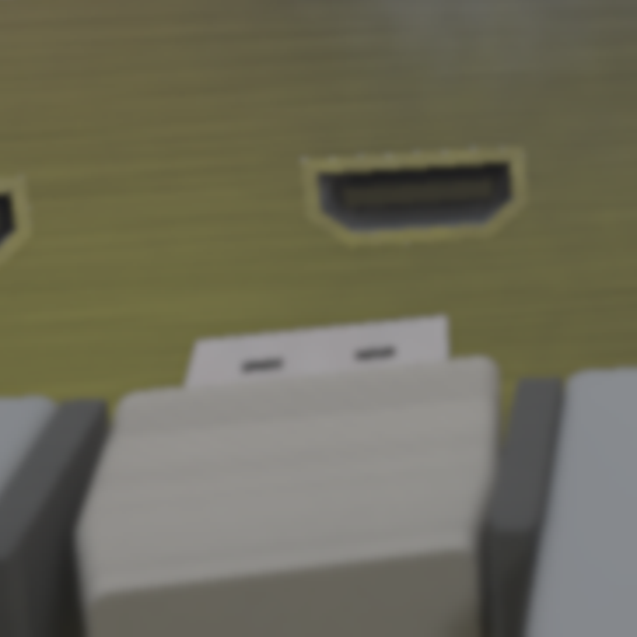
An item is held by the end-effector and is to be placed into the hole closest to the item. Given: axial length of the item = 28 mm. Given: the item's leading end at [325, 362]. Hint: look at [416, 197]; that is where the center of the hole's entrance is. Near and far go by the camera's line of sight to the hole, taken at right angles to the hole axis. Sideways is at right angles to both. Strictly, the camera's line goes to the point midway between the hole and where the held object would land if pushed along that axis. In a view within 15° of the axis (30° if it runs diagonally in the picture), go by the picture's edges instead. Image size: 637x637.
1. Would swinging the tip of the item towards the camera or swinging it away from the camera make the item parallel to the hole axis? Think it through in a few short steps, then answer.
Tip at [325, 362]
20 mm back along its center line: [302, 544]
If it were straight, that would be at [247, 551]
The difference has a component of 21.1 px towards the camera
At about 18.61 px/mm, that's 21.1 / 18.61 = 1.1 mm
Its rear end leans asin(1.1 / 20) = 3° that way, so its tip points away from the camera
Final answer: towards
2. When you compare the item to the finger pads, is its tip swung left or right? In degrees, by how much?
7 deg left
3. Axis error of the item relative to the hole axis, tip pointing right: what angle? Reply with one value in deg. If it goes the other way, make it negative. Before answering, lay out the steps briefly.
Tip at [325, 362]
20 mm back along its center line: [302, 544]
If it were straight, that would be at [247, 551]
The difference has a component of 48.1 px right
At about 20.59 px/mm, that's 48.1 / 20.59 = 2.3 mm
Its rear end leans asin(2.3 / 20) = 7° that way, so its tip points left
Final answer: -7
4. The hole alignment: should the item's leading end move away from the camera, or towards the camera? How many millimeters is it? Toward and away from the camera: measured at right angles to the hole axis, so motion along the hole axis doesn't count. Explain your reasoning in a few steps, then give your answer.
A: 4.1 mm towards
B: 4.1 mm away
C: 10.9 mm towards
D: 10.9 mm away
Tip at [325, 362], hole at [416, 197]
Gap along the axis ≈ 35.8 mm
Pushed straight in, it lands at [416, 143]
Its miss has a component of 50.4 px towards the camera
Scale that way ≈ 12.4 px/mm
Offset = 50.4 / 12.4 = 4.1 mm
Final answer: B
